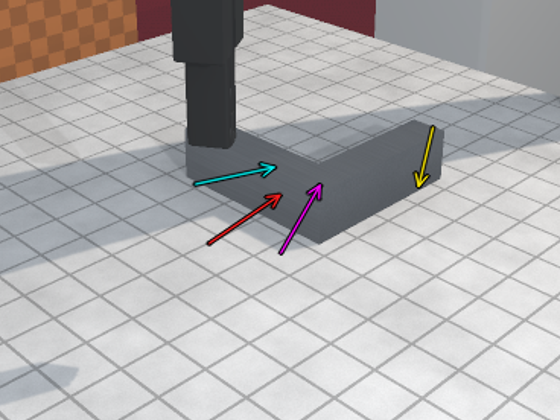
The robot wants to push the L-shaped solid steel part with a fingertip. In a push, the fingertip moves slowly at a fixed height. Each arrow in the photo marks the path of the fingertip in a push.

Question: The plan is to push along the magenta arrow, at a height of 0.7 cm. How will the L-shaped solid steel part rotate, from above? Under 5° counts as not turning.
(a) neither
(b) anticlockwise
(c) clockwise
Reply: b
